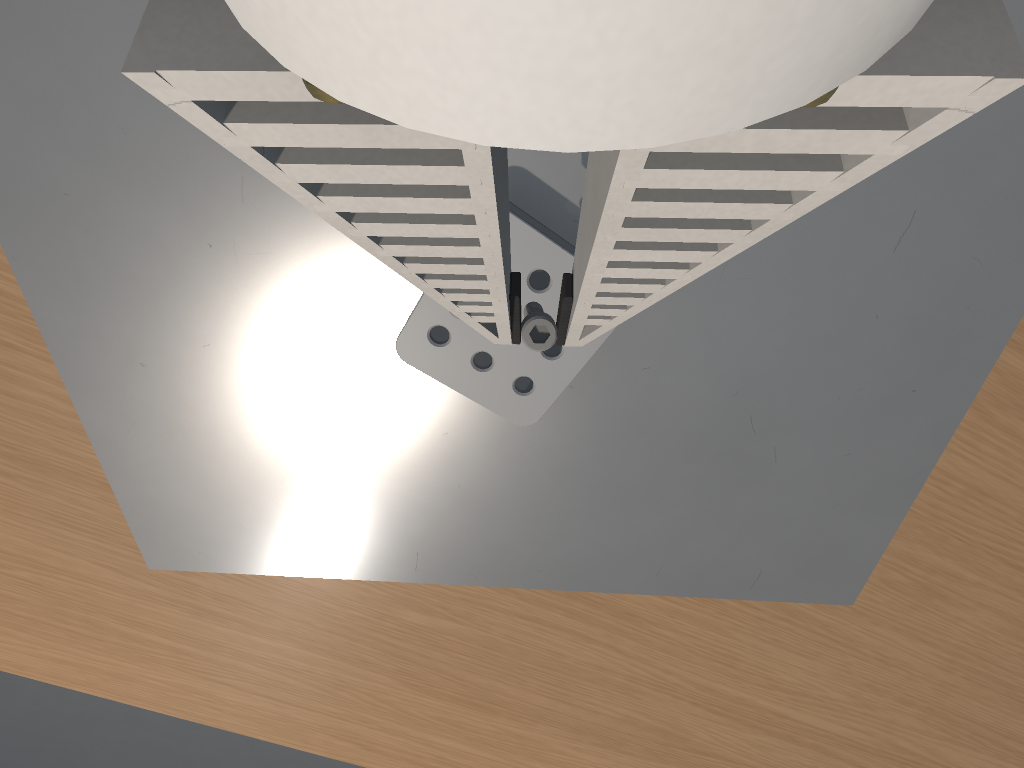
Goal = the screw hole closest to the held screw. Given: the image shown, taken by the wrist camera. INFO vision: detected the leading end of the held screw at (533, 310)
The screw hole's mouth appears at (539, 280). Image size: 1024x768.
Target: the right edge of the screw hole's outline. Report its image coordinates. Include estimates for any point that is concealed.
(550, 280)
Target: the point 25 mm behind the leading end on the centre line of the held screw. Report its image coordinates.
(539, 332)
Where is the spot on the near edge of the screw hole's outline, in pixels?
(539, 270)
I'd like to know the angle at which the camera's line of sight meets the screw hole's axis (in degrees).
17°
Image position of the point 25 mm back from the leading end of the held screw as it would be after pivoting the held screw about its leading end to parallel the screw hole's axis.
(534, 345)
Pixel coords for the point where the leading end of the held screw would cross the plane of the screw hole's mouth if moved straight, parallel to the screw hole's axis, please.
(532, 283)
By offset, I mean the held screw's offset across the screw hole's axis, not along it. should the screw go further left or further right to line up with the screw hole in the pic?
further right
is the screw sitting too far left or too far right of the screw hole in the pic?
too far left
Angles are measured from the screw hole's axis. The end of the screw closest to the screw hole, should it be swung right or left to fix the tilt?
It should be swung right.
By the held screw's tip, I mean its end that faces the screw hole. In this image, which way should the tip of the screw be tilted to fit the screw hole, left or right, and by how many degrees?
Right, 3 degrees
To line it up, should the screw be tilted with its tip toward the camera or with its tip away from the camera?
Tilt it 8° with its tip toward the camera.
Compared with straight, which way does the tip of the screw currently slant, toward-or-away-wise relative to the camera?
Away from the camera
